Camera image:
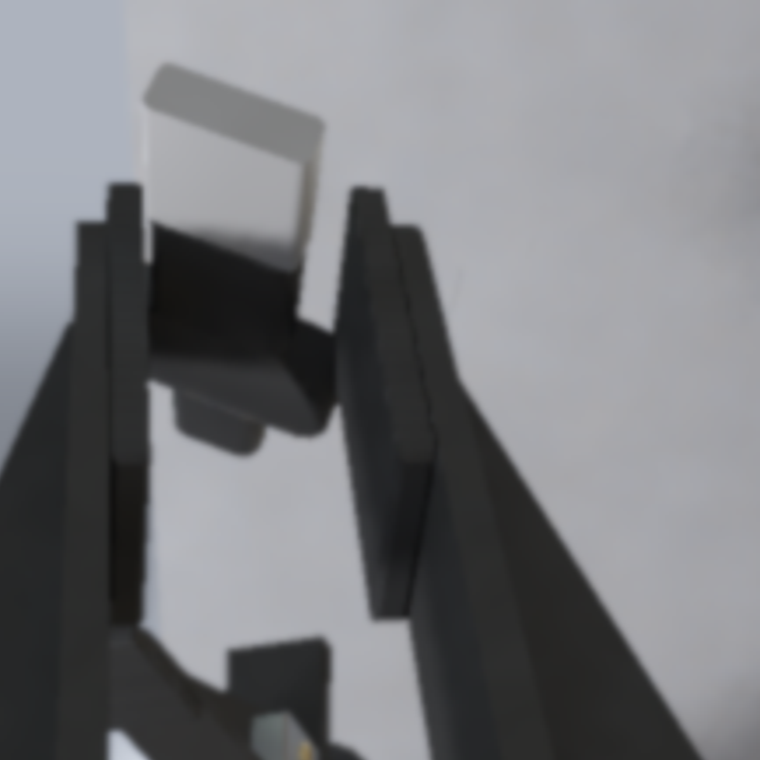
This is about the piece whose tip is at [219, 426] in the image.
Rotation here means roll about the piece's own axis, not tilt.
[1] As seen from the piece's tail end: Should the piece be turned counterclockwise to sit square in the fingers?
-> Yes
